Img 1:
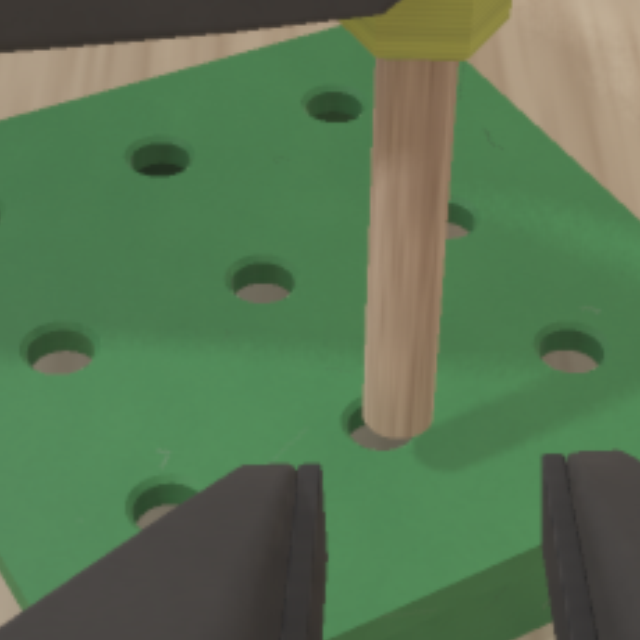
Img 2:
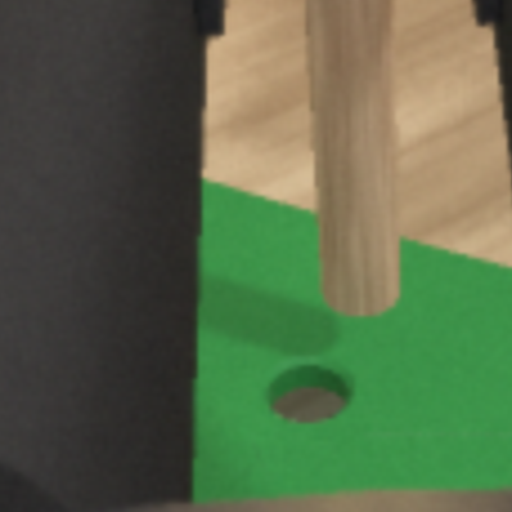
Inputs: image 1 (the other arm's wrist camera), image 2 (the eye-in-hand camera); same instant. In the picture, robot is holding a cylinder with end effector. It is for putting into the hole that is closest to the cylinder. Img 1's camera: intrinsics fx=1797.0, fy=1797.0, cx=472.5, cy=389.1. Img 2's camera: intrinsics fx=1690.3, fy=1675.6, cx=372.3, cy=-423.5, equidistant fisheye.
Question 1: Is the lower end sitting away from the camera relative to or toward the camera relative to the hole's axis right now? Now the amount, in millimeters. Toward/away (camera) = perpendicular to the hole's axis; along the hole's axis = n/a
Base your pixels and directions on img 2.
away, 4.0 mm
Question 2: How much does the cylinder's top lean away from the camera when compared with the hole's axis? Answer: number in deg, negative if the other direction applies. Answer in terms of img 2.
0
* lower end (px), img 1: x=398, y=414
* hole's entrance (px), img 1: x=381, y=421
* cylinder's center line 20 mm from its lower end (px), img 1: x=408, y=226
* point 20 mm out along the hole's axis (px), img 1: x=389, y=245
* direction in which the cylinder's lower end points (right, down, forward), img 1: [-0.07, 0.73, 0.68]
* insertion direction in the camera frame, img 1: [-0.07, 0.73, 0.68]
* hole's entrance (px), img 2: x=307, y=388
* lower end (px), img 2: x=361, y=289
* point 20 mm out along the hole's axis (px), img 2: x=293, y=199
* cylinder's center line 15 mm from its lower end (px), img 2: x=354, y=141
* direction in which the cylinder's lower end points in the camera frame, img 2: [0.03, 0.94, 0.34]
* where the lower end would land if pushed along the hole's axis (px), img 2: x=363, y=349
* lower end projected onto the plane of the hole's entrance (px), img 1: x=394, y=469
